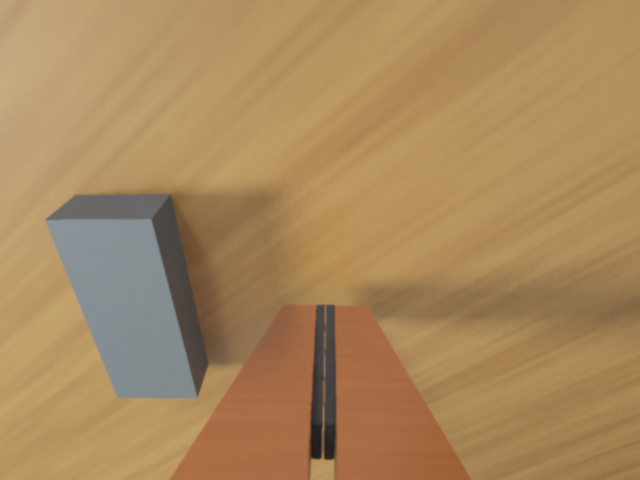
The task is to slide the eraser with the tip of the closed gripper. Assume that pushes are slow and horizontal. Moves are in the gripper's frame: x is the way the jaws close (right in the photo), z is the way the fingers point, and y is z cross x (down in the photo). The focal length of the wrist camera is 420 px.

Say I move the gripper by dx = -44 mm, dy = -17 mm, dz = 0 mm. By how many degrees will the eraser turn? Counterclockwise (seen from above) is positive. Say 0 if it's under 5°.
36
